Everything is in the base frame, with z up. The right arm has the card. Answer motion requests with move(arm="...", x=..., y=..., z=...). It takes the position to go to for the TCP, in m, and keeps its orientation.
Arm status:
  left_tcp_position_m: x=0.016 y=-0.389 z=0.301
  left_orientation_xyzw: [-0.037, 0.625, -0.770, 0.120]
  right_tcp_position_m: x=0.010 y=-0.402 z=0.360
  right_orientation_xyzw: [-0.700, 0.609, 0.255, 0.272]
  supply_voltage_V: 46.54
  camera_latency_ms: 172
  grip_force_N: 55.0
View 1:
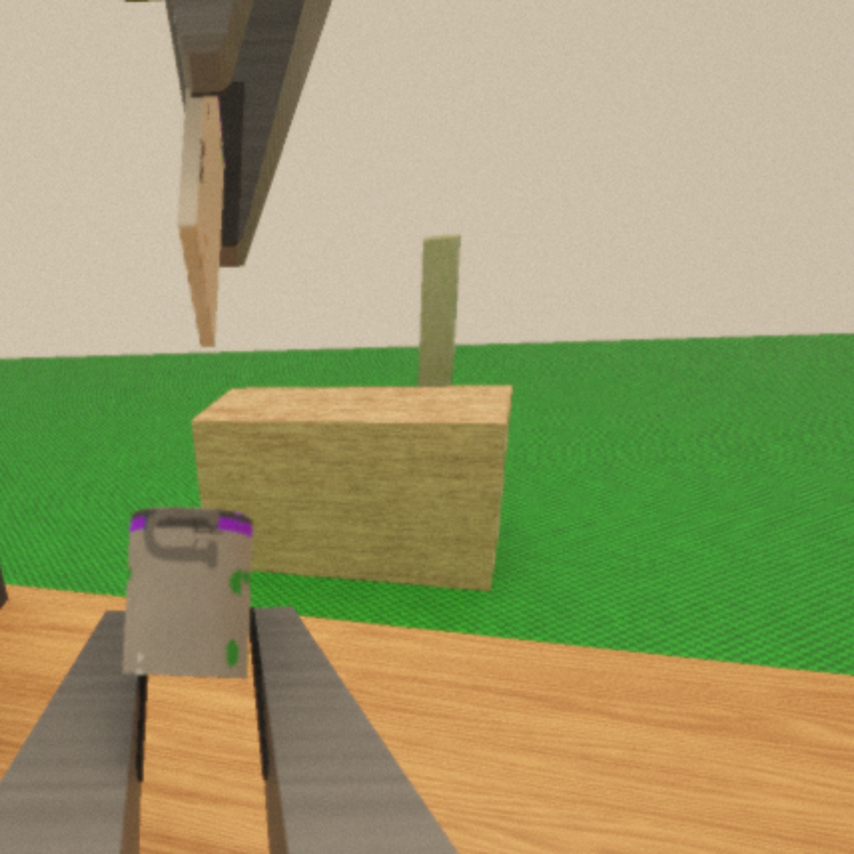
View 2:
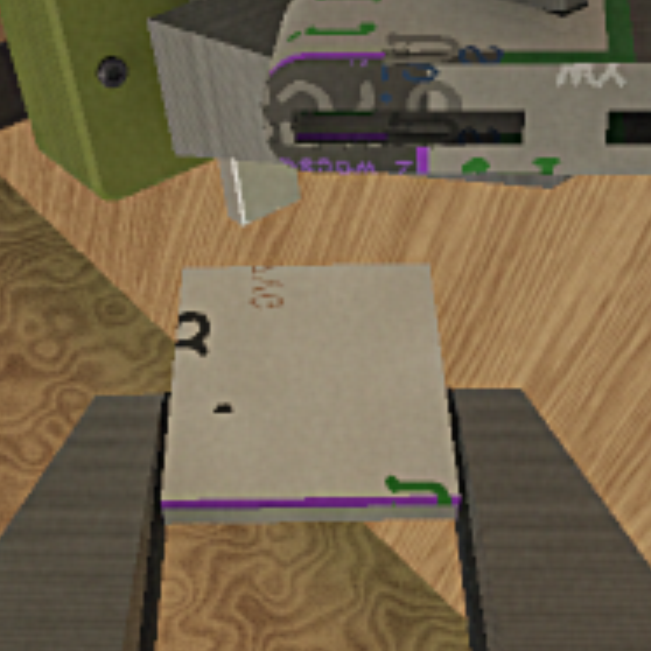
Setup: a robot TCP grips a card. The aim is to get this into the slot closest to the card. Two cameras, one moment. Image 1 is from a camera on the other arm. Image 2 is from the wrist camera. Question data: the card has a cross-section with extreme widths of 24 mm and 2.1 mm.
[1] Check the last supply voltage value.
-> 46.54 V
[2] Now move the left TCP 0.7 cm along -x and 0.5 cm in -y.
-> move(arm="left", x=0.009, y=-0.394, z=0.301)
